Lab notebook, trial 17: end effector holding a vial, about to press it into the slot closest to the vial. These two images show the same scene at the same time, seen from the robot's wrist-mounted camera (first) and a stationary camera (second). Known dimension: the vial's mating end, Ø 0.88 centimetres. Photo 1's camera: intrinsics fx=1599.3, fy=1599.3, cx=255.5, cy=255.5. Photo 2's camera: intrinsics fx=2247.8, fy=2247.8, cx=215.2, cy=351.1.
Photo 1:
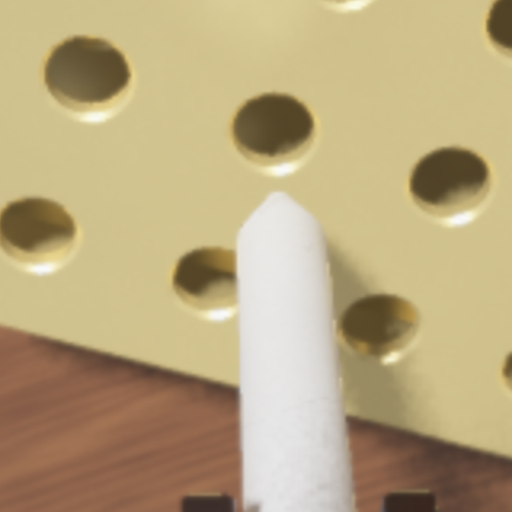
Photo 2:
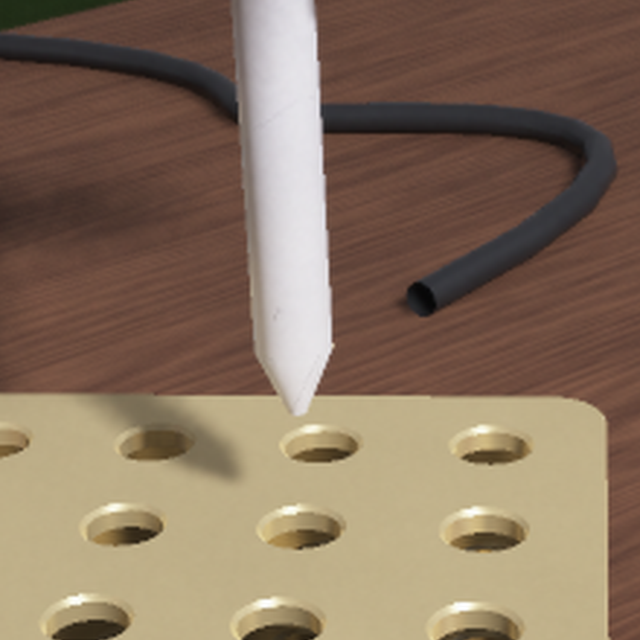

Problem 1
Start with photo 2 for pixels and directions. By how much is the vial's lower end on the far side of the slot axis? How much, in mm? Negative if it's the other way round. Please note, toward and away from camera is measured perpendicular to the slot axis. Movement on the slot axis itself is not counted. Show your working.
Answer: Photo 2: tip at [297, 411], slot at [301, 526]
Photo 1: tip at [278, 200], slot at [273, 133]
Let g be the gap along the axis, d the offset away from photo 2's camera, and s the offset to the right in photo 2
s ≈ 0.3 mm
In photo 2 it looks 13.2 mm out along the axis: 0.87 g + 0.49 d = 13.2
In photo 1 it looks 6.8 mm out along the axis: 0.5 g + 0.83 d - 0.22 s = 6.8
Solving: g = 15.9 mm, d = -1.3 mm
=> -1.3
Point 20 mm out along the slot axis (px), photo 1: [280, 234]
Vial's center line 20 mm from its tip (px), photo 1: [286, 317]
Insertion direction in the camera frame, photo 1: [-0.03, -0.57, 0.82]
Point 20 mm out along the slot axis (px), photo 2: [292, 373]
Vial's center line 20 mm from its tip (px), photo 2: [287, 249]
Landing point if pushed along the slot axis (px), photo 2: [304, 532]
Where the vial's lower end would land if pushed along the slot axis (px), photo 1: [273, 123]
